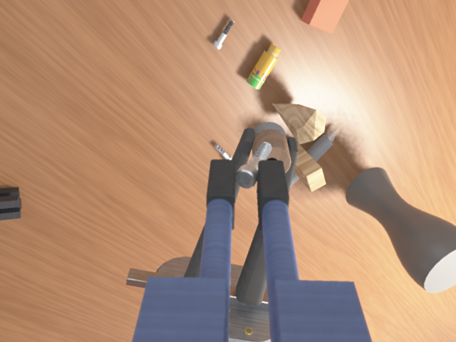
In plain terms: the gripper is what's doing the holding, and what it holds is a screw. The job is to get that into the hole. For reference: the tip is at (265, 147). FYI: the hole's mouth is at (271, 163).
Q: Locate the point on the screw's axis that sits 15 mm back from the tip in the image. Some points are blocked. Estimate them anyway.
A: (254, 165)

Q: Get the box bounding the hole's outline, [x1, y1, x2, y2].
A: [265, 157, 278, 168]

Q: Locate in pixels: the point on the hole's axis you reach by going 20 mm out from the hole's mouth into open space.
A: (275, 190)

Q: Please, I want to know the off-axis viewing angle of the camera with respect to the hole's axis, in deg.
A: 32

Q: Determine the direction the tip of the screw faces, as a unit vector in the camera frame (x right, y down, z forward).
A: [0.36, -0.49, 0.80]

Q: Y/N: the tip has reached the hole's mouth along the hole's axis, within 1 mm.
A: no

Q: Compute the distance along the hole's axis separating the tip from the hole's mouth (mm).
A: 7.3

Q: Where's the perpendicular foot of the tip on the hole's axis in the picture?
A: (272, 172)

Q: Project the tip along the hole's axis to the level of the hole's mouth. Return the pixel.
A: (265, 138)

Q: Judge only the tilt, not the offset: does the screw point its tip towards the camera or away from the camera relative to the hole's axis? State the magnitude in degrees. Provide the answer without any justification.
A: 4° away

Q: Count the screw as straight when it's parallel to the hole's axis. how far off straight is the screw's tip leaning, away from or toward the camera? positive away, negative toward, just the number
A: +4°

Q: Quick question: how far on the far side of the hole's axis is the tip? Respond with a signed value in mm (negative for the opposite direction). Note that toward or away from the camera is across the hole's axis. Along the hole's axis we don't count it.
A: -12.2

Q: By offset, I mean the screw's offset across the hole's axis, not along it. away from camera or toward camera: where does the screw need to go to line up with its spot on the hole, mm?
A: away from camera, 12.2 mm

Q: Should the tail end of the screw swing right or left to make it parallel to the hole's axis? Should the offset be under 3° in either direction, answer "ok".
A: right

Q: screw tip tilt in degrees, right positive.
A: 19
